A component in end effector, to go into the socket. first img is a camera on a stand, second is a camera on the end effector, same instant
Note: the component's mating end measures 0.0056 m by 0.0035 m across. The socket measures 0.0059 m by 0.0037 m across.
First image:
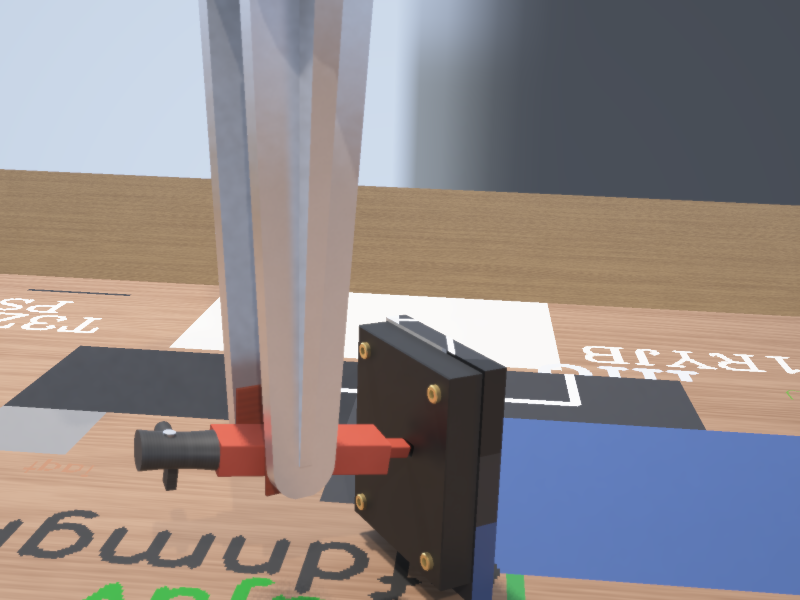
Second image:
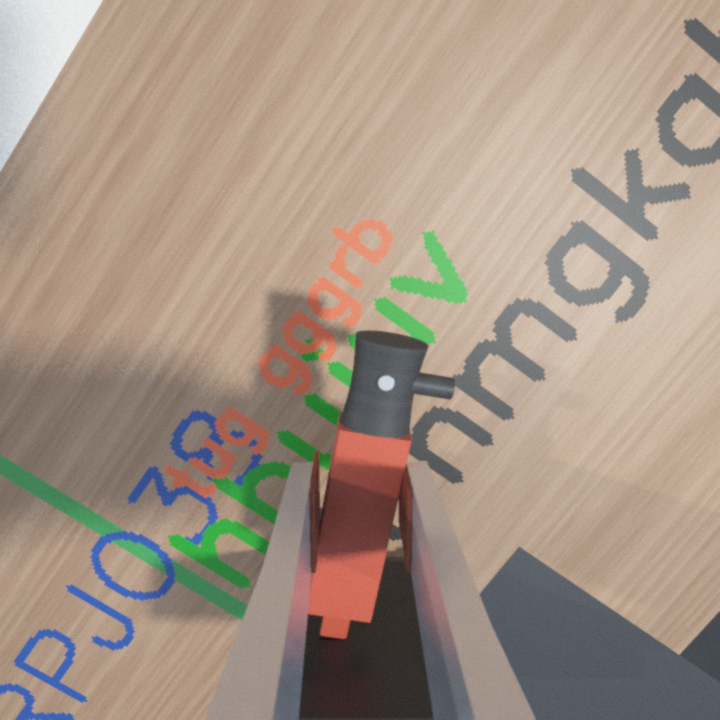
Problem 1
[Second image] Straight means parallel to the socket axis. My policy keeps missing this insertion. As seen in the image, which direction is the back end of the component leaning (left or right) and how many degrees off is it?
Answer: Right, 8 degrees
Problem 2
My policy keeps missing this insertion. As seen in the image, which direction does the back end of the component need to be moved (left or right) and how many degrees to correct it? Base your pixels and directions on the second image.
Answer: Left, 8 degrees
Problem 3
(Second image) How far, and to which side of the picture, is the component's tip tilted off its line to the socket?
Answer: 8° to the left
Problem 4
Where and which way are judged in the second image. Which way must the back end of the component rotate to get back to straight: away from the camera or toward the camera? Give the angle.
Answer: Away from the camera, 7°
